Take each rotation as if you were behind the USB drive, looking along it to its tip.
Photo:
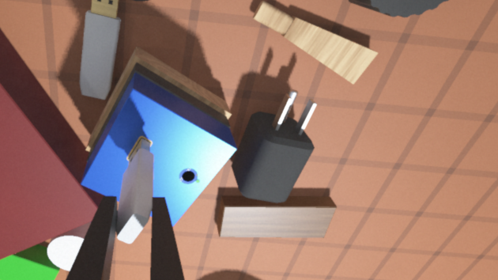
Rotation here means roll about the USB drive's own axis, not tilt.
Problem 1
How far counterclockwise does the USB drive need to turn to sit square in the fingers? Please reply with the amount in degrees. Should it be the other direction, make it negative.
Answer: 29
